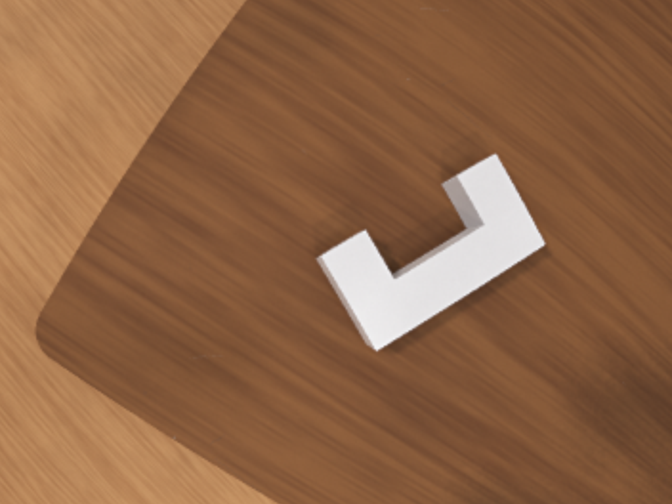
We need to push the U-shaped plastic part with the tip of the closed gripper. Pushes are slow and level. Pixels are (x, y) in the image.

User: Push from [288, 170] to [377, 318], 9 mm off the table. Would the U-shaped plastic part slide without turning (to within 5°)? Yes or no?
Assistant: No

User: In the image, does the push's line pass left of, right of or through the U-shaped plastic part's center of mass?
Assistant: Left of it

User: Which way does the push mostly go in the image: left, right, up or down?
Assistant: down
